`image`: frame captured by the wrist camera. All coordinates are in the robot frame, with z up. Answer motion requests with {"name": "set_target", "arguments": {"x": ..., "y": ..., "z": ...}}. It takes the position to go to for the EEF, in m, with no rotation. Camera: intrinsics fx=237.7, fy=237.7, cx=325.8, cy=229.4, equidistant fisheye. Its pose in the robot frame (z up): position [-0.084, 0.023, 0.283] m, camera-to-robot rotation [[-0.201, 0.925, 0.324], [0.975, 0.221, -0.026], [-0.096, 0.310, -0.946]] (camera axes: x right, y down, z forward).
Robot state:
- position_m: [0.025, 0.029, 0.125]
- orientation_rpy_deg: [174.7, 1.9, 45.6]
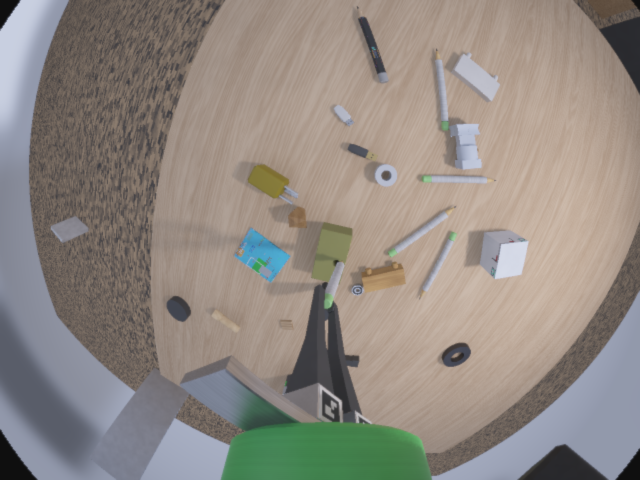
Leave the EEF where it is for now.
{"name": "set_target", "arguments": {"x": 0.025, "y": 0.029, "z": 0.125}}
